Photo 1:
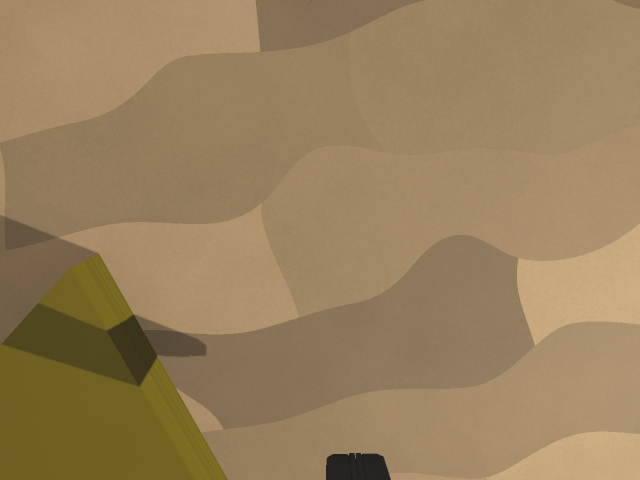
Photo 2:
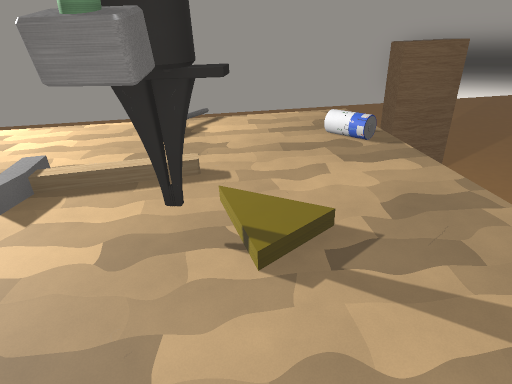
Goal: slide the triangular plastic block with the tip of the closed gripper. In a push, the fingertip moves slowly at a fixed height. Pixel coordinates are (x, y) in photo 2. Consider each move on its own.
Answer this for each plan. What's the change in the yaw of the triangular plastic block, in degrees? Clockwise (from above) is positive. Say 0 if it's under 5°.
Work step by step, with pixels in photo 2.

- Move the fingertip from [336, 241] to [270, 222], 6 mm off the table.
Center of mass: [268, 219]
Looking along the push, its line passes 1 mm left of the center of mass.
That leaves almost no lever to turn it.
Answer: 0

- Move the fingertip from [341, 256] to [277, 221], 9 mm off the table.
Center of mass: [268, 219]
The line of the push goes through the center of mass.
That leaves almost no lever to turn it.
Answer: 0
